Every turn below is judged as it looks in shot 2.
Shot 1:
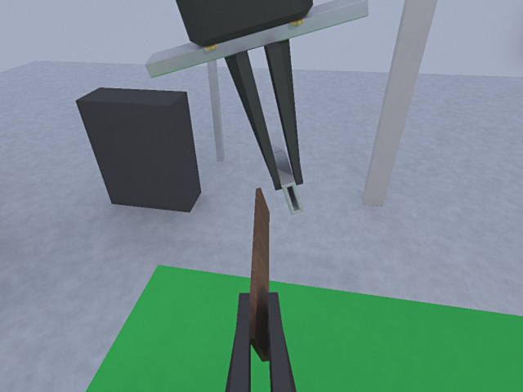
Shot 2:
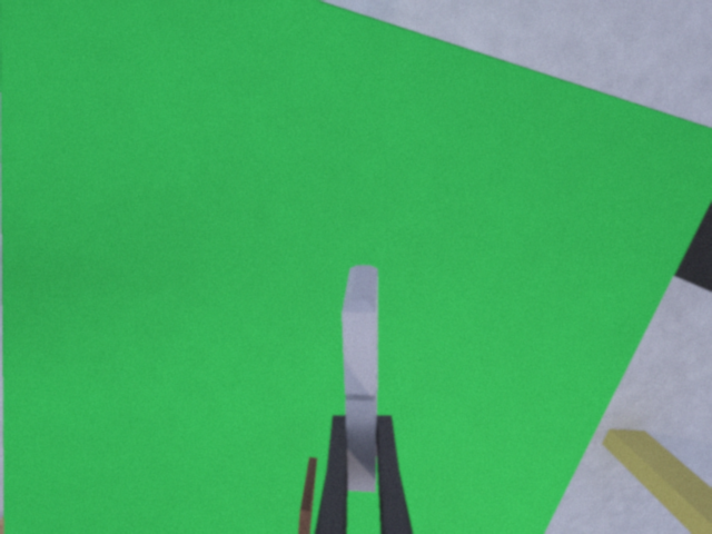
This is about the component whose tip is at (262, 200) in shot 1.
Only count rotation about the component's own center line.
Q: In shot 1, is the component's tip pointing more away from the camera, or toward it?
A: Away
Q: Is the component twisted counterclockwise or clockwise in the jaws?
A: Clockwise
